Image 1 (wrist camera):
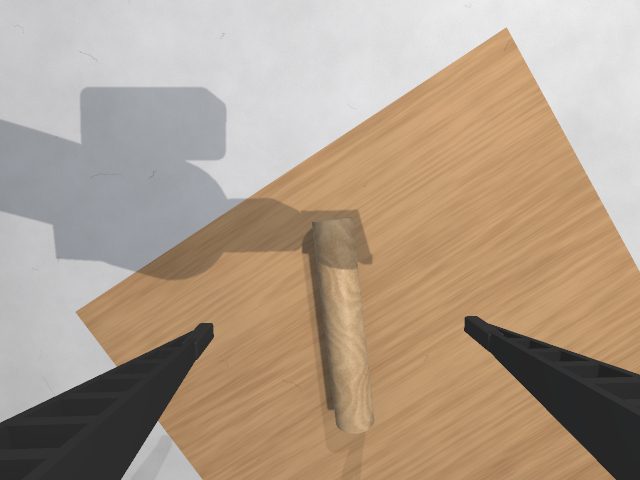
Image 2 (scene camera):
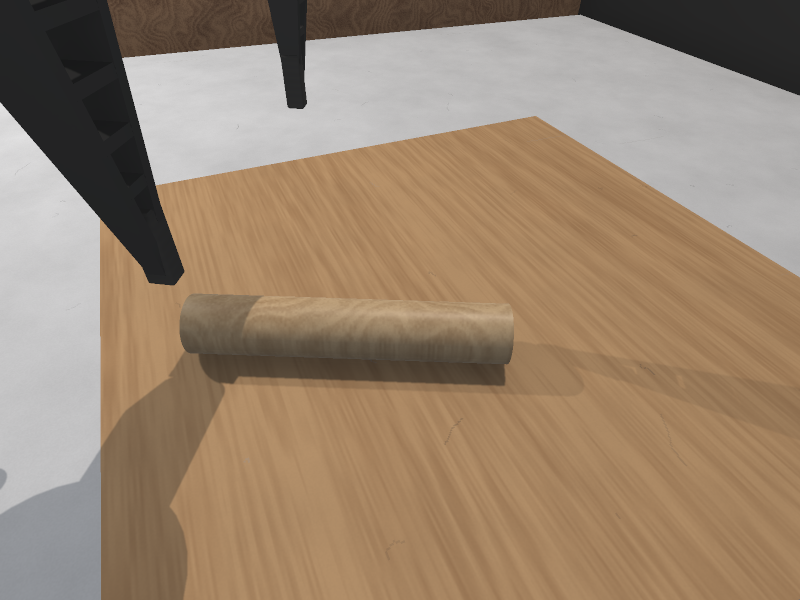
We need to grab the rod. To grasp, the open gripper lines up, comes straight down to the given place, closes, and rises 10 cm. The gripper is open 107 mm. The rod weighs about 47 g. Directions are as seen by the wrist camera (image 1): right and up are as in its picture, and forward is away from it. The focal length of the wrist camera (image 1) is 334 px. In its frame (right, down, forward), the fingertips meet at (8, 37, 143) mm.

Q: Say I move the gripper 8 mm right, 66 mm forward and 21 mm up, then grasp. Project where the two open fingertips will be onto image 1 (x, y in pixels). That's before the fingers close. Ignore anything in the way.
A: (260, 267) and (431, 263)

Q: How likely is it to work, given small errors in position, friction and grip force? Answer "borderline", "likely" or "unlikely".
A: unlikely

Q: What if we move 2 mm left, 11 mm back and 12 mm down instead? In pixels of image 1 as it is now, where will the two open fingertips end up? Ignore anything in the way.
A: (199, 368) and (470, 361)

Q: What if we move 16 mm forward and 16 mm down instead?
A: (224, 354) and (449, 348)

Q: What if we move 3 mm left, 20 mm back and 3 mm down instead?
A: (188, 354) and (479, 346)
